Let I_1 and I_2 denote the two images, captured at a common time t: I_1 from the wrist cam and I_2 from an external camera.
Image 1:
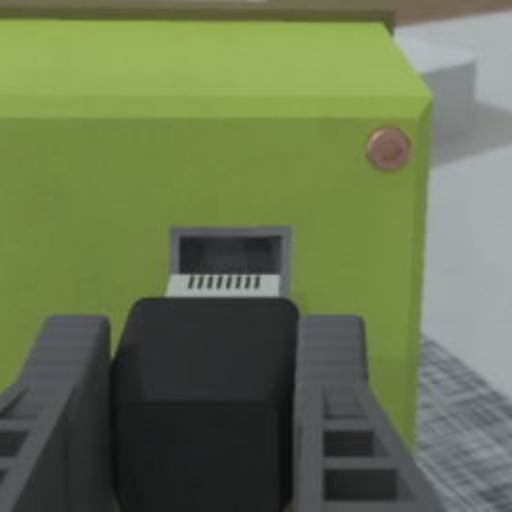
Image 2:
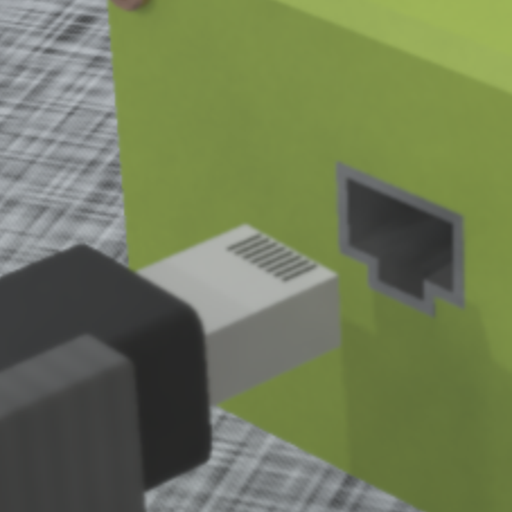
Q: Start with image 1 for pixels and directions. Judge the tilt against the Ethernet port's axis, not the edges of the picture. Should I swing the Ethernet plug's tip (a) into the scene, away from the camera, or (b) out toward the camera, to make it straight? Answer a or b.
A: b

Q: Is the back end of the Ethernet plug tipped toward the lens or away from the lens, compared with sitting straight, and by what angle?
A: Toward the lens, 2°

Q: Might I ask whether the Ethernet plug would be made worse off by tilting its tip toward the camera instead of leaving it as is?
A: No

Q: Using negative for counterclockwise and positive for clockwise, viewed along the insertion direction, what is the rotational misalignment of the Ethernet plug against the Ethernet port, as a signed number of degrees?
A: -2°

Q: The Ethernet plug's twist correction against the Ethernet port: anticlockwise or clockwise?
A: The twist correction is clockwise.

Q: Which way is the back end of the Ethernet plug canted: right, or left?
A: It's canted left.

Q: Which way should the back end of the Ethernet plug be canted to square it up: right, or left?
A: It should be canted right.

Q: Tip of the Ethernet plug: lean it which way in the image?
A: Left

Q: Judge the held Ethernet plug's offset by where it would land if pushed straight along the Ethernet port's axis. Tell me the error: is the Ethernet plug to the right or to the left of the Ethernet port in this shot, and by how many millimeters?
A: To the left, 1.0 millimeters

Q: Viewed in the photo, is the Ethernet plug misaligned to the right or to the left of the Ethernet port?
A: Left
